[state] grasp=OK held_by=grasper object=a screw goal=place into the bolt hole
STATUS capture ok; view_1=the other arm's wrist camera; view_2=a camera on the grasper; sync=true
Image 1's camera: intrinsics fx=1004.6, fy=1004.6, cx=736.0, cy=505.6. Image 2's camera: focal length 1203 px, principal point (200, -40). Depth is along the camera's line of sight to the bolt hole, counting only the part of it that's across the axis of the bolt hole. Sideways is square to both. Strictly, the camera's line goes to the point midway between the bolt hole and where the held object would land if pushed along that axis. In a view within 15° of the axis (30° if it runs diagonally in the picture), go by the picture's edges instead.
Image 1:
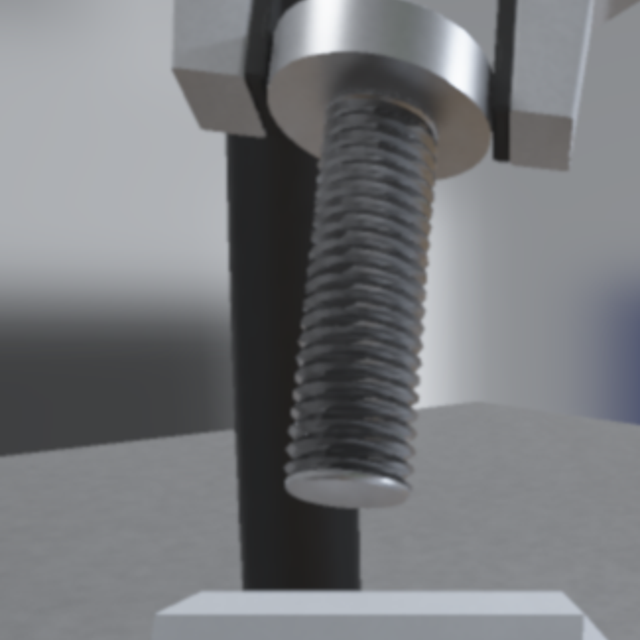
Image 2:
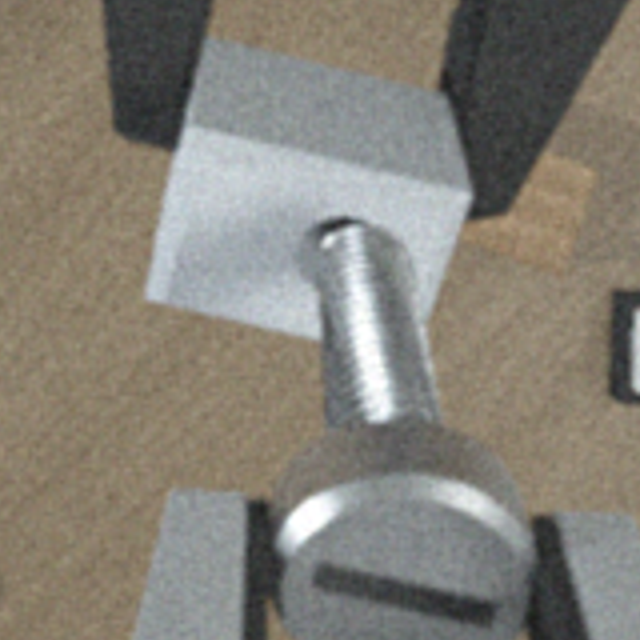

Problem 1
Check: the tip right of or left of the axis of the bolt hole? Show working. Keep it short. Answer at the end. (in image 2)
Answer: Tip at (364, 263), bolt hole at (343, 258)
Gap along the axis ≈ 10.3 mm
Pushed straight in, it lands at (359, 217)
Its miss has a component of 19.6 px right
Scale that way ≈ 7.65 px/mm
Offset = 19.6 / 7.65 = 2.6 mm
=> Right
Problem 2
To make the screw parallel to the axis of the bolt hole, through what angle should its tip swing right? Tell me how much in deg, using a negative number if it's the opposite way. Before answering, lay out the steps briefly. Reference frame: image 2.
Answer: Tip at (364, 263)
30 mm back along its center line: (384, 432)
If it were straight, that would be at (380, 437)
The difference has a component of 4.5 px right
At about 10.17 px/mm, that's 4.5 / 10.17 = 0.4 mm
Its rear end leans asin(0.4 / 30) = 1° that way, so its tip points left
=> 1
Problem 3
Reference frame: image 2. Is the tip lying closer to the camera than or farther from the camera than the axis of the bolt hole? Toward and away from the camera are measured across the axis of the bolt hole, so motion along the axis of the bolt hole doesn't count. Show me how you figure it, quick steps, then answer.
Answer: Image 2: tip at (364, 263), bolt hole at (343, 258)
Image 1: tip at (348, 494), bolt hole at (366, 610)
Let g be the gap along the axis, d the offset away from image 2's camera, and s the offset to the right in image 2
s ≈ 2.6 mm
In image 2 it looks 0.7 mm out along the axis: 0.56 g + 0.83 d - 0.01 s = 0.7
In image 1 it looks 11.1 mm out along the axis: 0.99 g - 0.16 d = 11.1
Solving: g = 10.2 mm, d = -6.0 mm
=> Closer
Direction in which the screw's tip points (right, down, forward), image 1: [0.01, 0.97, -0.25]
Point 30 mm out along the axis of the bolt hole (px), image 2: (353, 415)
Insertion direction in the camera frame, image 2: [0.07, -0.34, 0.94]
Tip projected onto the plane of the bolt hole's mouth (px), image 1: (337, 598)
